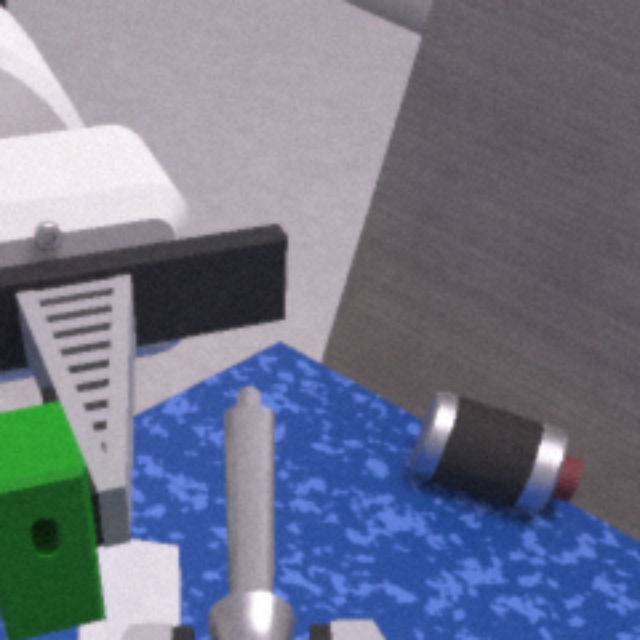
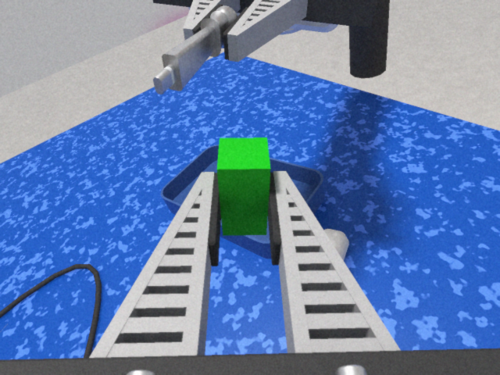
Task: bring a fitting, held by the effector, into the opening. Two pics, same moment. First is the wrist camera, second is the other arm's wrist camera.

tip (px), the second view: (158, 86)
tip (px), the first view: (249, 407)
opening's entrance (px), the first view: (46, 538)
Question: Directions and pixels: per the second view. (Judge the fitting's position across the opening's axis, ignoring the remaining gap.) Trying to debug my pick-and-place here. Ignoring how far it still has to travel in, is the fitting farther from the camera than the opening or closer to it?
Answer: Closer
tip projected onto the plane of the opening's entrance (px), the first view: (222, 363)
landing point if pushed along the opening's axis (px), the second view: (151, 102)
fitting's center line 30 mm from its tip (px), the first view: (251, 572)
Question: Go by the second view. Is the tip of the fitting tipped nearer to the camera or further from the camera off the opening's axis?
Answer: further
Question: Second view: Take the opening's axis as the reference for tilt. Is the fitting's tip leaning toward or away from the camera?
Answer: It's leaning away from the camera.
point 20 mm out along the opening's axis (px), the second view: (241, 128)
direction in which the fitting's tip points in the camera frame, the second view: [-0.31, 0.67, -0.67]
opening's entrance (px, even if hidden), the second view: (242, 161)
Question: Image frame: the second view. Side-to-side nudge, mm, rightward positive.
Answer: 30 mm
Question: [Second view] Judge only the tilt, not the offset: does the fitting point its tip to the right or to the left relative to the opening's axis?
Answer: left
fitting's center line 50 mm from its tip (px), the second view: (219, 30)
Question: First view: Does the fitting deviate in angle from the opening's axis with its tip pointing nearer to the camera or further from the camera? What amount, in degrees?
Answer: further, 7.4 degrees
